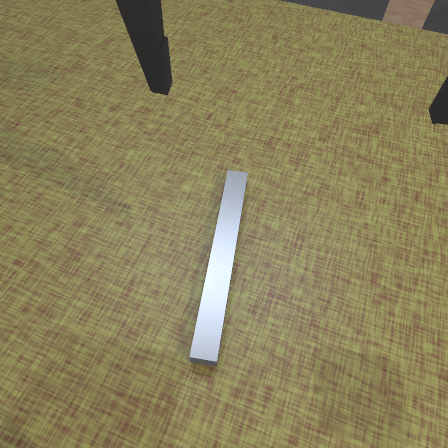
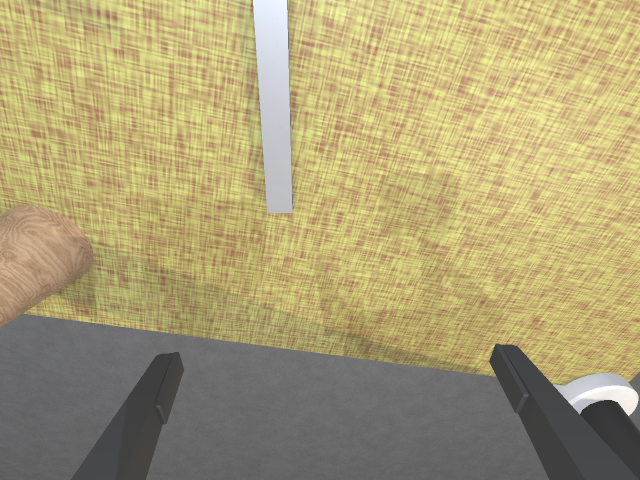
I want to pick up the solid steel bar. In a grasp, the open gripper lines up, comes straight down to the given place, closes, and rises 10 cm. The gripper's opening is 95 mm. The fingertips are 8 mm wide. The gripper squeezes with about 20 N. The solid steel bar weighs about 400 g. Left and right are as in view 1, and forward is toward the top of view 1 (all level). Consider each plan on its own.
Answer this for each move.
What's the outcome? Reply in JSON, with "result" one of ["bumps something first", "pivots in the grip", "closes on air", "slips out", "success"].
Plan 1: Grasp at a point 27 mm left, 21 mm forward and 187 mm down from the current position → {"result": "success"}
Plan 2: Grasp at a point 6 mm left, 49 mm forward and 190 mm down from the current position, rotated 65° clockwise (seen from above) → {"result": "bumps something first"}
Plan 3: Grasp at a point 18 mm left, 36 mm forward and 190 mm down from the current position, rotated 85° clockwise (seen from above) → {"result": "bumps something first"}
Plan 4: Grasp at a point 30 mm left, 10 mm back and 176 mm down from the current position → {"result": "closes on air"}
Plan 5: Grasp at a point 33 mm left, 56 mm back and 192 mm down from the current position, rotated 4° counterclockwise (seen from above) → {"result": "closes on air"}
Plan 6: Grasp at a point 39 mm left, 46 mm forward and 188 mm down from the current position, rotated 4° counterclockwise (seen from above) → {"result": "success"}
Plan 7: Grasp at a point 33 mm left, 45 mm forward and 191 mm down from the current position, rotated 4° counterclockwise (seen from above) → {"result": "success"}
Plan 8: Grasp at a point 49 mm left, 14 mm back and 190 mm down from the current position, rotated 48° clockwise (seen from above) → {"result": "pivots in the grip"}
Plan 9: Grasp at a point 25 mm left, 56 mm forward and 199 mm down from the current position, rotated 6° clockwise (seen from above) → {"result": "bumps something first"}
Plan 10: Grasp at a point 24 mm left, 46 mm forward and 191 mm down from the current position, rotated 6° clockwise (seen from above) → {"result": "success"}
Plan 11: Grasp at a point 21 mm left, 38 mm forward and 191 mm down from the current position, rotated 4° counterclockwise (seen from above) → {"result": "success"}
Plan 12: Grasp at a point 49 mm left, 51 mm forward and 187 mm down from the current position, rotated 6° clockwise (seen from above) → {"result": "success"}
